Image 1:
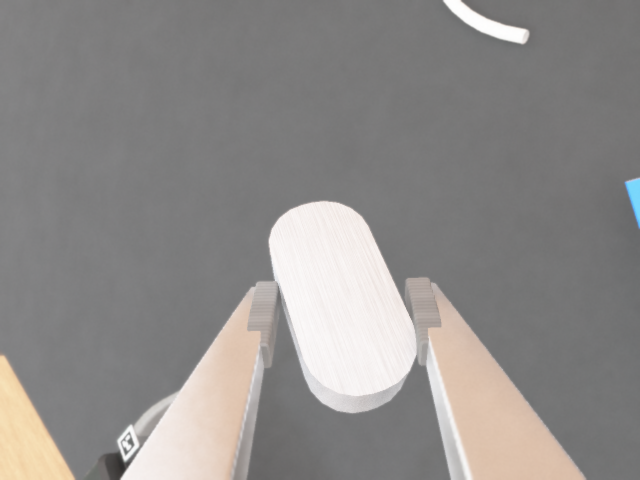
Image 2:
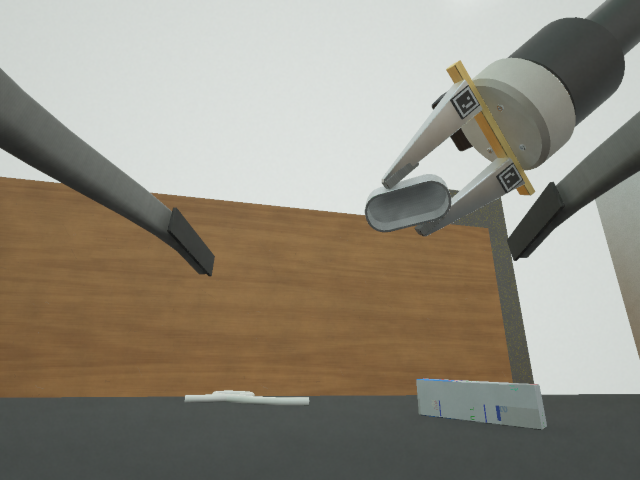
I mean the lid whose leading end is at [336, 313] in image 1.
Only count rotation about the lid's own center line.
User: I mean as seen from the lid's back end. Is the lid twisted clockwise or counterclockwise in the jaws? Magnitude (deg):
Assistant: counterclockwise, 18°
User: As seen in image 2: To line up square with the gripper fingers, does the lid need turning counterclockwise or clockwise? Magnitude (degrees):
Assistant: counterclockwise, 18°
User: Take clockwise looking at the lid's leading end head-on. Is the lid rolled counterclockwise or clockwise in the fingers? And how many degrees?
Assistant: clockwise, 18°
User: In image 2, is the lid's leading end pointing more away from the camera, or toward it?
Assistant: toward
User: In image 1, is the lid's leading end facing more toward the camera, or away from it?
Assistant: away
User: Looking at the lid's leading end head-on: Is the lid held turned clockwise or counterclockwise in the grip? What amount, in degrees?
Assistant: clockwise, 18°
